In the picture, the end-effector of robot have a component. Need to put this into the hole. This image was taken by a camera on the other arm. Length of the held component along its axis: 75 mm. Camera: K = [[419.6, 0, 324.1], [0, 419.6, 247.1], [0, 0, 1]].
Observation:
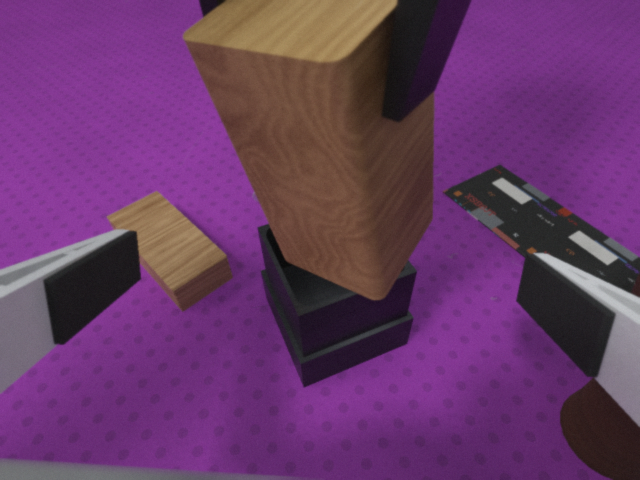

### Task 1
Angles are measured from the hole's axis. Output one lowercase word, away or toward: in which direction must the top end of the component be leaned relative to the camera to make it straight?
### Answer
away
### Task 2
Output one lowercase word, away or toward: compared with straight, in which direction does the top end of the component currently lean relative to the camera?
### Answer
toward
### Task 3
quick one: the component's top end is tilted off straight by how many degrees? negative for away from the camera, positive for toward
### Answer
+5°
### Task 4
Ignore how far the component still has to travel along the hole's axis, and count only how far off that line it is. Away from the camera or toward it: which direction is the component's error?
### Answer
Toward the camera.
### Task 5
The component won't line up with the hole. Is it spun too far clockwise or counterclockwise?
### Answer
It's spun 33° too far counterclockwise.
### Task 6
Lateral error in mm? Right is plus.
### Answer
8.8 mm
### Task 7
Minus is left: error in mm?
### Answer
8.8 mm
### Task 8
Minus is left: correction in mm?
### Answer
-8.8 mm
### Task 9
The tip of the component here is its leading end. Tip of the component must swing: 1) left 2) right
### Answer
1
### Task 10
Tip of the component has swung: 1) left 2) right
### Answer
2
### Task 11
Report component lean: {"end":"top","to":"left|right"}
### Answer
{"end":"top","to":"left"}
